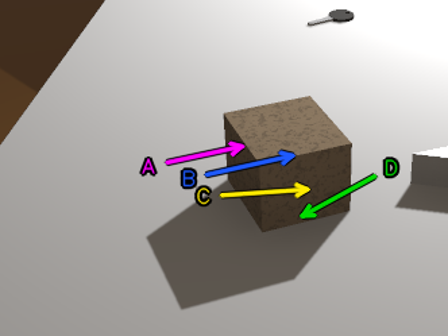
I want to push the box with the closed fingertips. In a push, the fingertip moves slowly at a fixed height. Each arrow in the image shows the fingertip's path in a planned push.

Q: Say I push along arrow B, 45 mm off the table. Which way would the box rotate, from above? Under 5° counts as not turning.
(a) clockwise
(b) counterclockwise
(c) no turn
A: b
